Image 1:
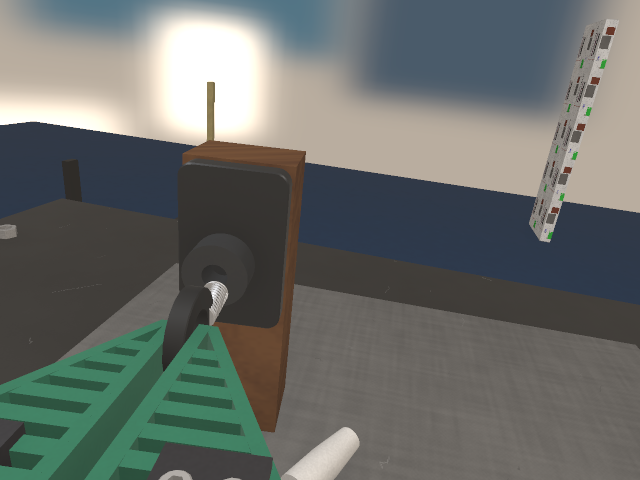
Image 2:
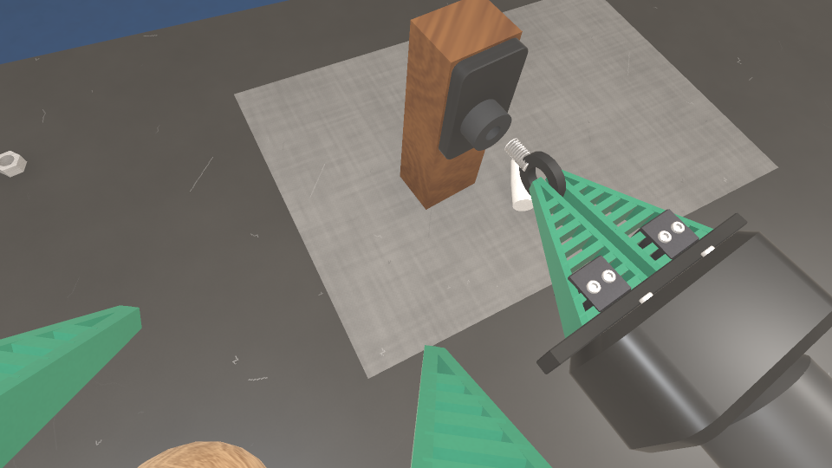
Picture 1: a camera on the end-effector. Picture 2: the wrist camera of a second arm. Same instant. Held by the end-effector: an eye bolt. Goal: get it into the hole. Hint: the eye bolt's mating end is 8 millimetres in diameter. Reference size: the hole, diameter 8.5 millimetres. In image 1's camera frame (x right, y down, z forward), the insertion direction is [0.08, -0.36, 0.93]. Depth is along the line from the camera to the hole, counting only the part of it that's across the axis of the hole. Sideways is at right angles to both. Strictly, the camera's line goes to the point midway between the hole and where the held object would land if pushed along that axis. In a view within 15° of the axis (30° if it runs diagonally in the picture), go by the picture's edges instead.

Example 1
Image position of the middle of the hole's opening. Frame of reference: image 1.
(214, 276)

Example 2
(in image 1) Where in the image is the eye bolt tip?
(215, 292)

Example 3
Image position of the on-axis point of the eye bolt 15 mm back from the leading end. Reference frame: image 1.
(199, 318)

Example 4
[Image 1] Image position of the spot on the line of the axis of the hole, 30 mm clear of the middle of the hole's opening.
(179, 327)

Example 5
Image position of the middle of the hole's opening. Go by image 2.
(493, 133)

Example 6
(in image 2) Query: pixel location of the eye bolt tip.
(510, 144)

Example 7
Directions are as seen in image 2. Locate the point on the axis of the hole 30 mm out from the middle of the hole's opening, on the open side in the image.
(534, 178)

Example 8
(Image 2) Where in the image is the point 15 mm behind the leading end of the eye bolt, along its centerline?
(531, 167)

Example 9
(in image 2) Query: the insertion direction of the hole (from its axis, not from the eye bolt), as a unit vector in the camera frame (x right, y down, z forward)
[-0.56, -0.75, 0.35]

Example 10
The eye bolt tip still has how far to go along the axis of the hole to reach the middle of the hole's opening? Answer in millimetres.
9 mm

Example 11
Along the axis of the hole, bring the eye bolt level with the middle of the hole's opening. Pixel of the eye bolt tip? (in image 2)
(498, 130)

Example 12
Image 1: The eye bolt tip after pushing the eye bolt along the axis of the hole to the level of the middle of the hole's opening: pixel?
(224, 278)
